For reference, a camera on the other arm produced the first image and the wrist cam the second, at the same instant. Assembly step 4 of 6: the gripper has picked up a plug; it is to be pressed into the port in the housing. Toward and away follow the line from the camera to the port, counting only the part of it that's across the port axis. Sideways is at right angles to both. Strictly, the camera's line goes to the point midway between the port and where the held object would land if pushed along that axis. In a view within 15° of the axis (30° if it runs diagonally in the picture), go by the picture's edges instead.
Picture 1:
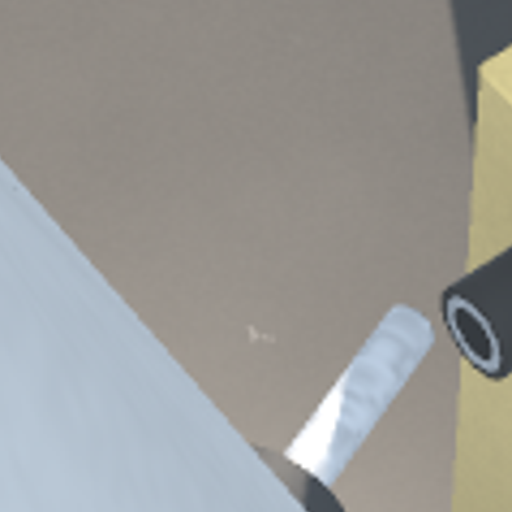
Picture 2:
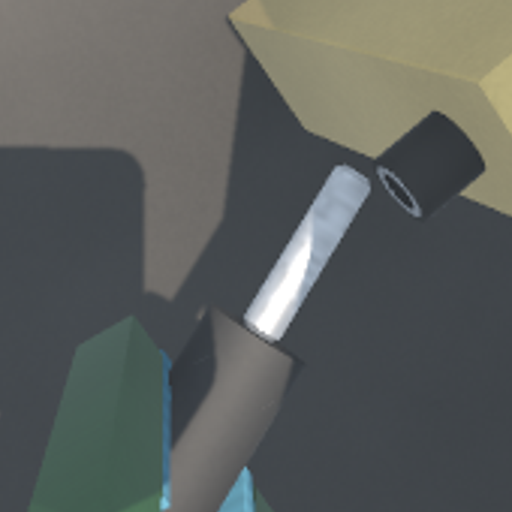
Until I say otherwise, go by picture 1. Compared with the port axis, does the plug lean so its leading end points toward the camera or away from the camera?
away

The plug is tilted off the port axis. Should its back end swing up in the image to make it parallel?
yes

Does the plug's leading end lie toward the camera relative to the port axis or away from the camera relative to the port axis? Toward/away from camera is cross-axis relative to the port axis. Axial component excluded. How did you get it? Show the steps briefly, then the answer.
Picture 1: leading end at (415, 320), port at (473, 334)
Picture 2: leading end at (356, 172), port at (398, 191)
Let g be the gap along the axis, d the offset away from picture 1's camera, and s the offset downward in picture 1
s ≈ -3.1 mm
In picture 1 it looks 3.1 mm out along the axis: 0.92 g + 0.4 d = 3.1
In picture 2 it looks -4.0 mm across the axis (down is positive): -0.81 d + 0.58 s = -4.0
Solving: g = 2.2 mm, d = 2.7 mm
Final answer: away

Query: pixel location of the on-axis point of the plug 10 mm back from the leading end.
(345, 417)

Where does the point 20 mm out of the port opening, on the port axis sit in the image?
(257, 476)

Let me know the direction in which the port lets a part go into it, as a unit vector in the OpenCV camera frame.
[0.76, -0.56, 0.32]

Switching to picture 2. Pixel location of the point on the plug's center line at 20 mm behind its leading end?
(247, 351)

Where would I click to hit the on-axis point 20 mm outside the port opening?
(241, 324)

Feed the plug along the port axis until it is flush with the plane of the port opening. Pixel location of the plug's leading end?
(373, 158)

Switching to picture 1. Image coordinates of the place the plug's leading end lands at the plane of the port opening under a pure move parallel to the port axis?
(439, 305)

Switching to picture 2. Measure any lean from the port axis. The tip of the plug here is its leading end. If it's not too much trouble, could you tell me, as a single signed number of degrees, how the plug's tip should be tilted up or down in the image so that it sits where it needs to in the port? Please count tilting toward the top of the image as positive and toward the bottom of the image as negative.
-18°

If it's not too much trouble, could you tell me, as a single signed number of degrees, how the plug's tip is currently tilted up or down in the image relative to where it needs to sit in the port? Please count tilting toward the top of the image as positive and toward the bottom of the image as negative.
+18°

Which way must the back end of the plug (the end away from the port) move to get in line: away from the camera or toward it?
Toward it

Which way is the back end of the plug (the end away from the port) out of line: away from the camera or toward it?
Away from the camera
